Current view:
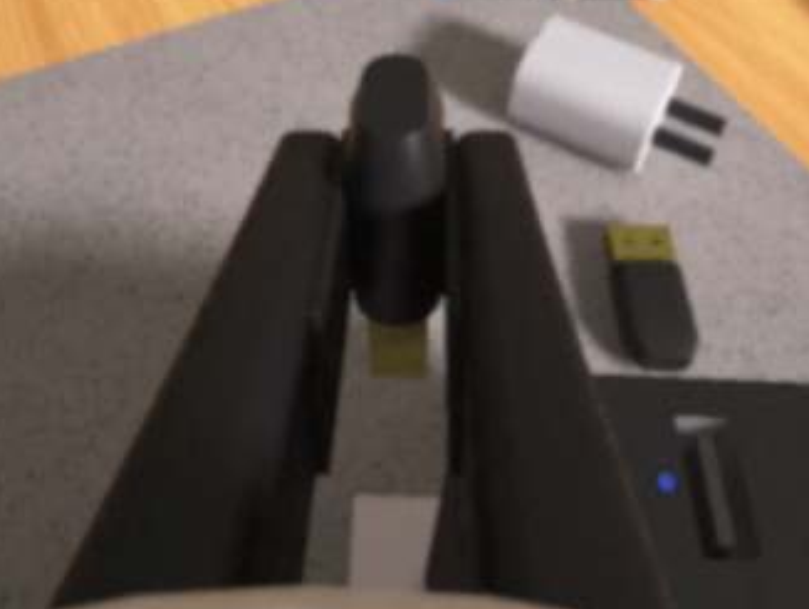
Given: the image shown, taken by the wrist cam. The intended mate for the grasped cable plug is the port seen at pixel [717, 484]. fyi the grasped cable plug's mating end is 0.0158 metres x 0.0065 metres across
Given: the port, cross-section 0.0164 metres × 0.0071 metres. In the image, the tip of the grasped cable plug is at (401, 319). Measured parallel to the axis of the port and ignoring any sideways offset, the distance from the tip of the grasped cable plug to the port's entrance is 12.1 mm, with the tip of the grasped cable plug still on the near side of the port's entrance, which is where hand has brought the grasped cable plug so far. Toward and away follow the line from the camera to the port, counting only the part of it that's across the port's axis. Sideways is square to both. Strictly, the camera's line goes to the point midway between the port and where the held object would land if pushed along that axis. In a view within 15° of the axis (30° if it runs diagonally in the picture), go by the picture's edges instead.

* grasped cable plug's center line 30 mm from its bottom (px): (395, 140)
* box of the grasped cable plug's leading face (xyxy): [370, 265, 428, 379]
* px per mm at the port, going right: 9.1
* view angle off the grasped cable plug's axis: 35 degrees
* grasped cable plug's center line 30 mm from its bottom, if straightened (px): (418, 157)
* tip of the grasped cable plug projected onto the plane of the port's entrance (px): (396, 369)
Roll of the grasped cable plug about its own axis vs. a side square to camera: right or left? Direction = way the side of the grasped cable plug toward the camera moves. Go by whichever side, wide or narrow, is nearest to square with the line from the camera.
left
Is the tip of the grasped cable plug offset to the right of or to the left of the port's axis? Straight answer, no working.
left
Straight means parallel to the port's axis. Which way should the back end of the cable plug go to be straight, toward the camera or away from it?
Toward the camera, by 2°.
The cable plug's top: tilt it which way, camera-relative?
Toward the camera.
